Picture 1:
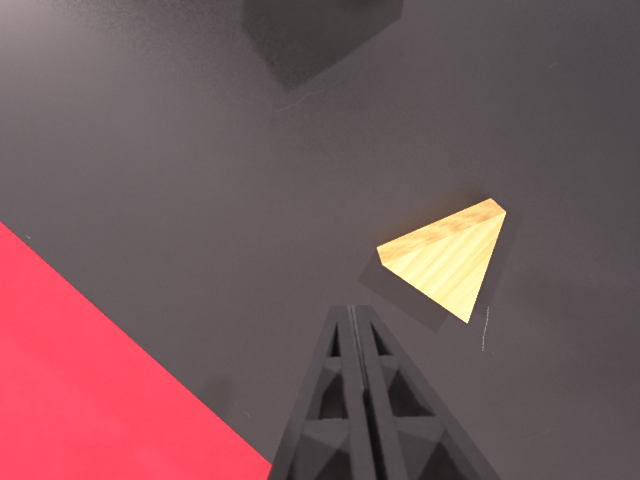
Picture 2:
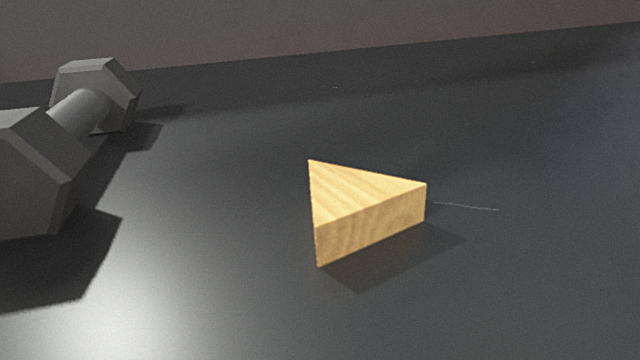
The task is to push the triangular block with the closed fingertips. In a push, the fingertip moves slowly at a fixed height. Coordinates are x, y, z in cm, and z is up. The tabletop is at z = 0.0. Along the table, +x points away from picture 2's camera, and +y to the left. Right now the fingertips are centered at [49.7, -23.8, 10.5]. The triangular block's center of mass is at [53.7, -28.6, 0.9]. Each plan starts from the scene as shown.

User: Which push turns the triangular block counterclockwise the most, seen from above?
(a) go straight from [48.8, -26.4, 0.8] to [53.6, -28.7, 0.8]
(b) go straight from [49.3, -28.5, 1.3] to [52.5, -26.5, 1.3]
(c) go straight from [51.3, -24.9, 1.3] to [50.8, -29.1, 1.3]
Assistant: (c)
